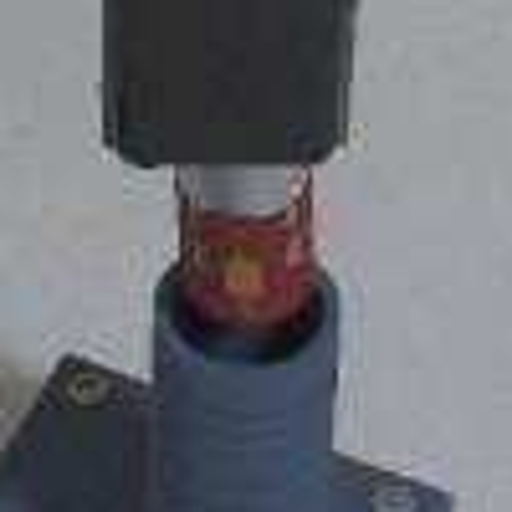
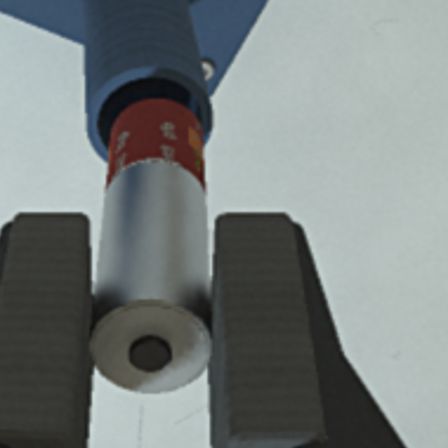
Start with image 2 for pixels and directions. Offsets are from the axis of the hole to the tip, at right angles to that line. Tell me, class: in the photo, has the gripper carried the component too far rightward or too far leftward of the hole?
It has carried it too far rightward.

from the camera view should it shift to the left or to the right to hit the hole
to the left

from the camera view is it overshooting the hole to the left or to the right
to the right

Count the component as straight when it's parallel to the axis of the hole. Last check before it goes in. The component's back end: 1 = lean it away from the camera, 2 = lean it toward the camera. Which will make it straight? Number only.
1

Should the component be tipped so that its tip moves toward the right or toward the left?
Its tip should move toward the left.
